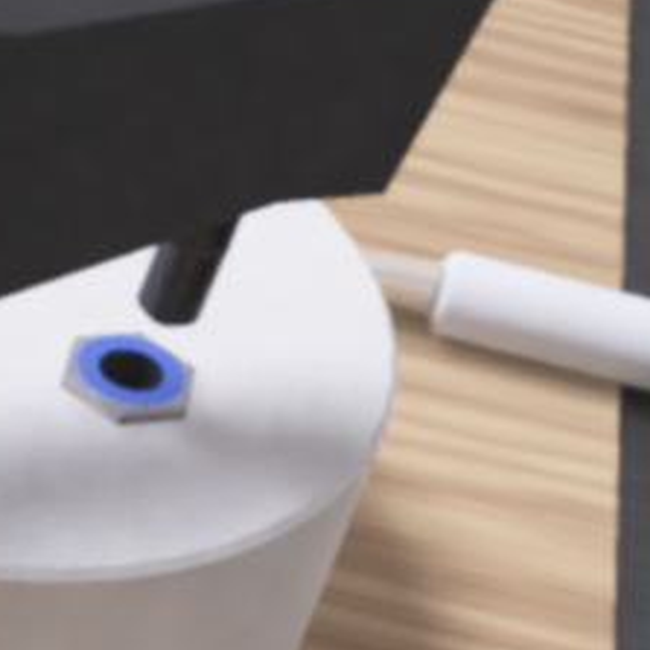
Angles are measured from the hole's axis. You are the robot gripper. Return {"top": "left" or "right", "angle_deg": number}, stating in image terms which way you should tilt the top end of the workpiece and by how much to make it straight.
{"top": "left", "angle_deg": 3.9}
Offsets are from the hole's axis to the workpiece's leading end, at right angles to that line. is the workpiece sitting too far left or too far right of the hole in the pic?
too far right
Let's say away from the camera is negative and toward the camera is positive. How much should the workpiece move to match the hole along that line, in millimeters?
-2 mm
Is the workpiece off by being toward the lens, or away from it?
Toward the lens, 2 mm.
